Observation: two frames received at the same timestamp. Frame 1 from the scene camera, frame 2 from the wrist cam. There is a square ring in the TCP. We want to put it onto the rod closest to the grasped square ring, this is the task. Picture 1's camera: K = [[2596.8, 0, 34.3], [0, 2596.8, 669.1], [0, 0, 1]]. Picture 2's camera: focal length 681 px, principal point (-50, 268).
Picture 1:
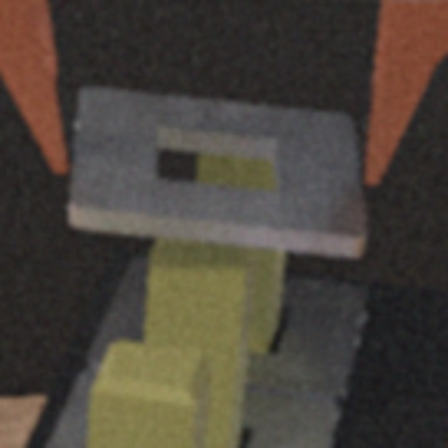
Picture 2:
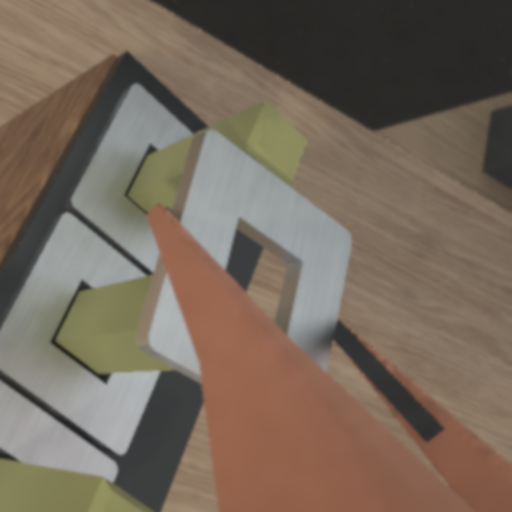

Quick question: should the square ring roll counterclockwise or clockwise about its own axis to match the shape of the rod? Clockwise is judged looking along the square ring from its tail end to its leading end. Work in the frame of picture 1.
clockwise

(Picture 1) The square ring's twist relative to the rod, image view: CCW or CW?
CCW

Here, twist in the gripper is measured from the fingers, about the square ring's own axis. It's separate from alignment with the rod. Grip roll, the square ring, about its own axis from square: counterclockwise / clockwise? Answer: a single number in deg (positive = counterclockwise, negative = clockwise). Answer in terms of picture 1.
3

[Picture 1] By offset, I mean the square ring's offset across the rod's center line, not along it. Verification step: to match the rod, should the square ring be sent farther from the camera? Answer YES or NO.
NO

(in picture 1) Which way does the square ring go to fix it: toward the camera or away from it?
Toward the camera, 8 mm.

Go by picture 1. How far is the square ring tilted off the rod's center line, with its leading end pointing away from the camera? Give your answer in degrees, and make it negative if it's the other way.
1

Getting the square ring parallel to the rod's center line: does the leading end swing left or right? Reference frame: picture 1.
right

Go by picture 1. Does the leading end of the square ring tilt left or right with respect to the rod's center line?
left
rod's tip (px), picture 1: (206, 229)
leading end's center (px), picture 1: (214, 179)
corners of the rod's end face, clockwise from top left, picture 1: (176, 209), (249, 219), (238, 250), (163, 240)
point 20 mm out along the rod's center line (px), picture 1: (214, 133)
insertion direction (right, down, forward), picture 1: [-0.04, 0.82, 0.57]
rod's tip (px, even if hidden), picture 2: (213, 315)
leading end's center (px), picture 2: (246, 285)
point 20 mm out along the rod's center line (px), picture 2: (282, 305)
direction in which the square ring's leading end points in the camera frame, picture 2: [-0.45, 0.12, 0.88]
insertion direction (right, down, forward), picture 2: [-0.42, 0.17, 0.89]
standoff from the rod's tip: 7 mm
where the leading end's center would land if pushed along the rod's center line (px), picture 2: (222, 289)
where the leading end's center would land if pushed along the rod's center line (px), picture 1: (211, 213)
